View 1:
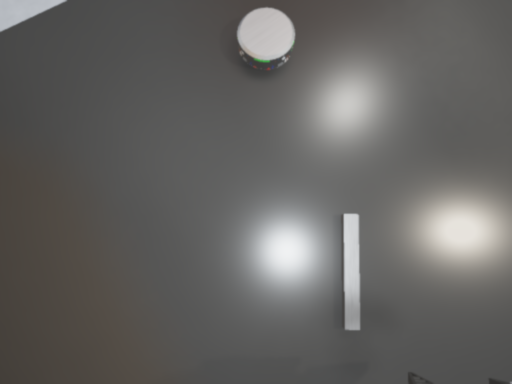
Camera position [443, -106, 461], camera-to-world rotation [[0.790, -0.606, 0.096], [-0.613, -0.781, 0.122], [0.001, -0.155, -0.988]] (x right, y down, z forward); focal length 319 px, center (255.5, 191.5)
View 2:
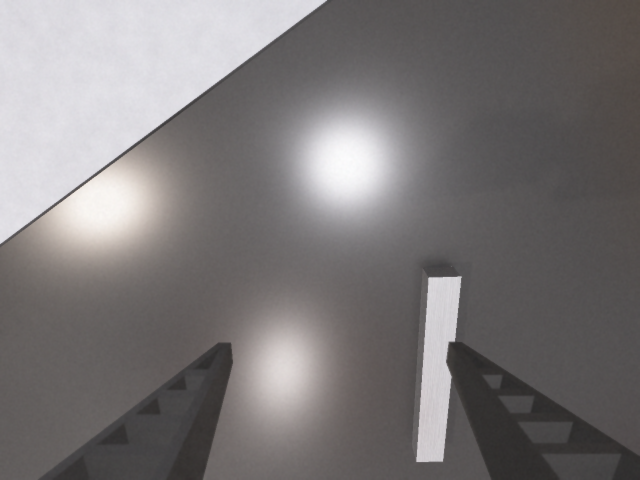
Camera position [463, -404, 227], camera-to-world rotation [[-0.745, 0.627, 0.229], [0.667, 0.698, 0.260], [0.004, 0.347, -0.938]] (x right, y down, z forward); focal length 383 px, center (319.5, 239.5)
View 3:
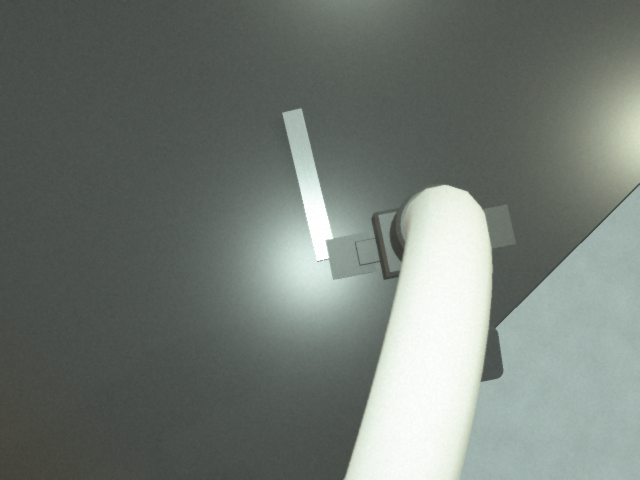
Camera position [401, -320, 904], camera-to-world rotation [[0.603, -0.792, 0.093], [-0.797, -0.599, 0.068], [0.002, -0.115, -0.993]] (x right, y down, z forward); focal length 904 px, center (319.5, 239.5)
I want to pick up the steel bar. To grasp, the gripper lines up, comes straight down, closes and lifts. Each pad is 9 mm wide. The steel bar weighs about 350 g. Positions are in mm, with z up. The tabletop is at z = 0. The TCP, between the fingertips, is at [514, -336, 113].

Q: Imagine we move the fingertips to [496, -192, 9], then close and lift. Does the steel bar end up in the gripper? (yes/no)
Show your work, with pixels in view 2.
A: Open fingertips: [430, 373] and [540, 373]
Their height above the table: 9 mm
Way in: a finger hits the steel bar at [425, 384].
Answer: no
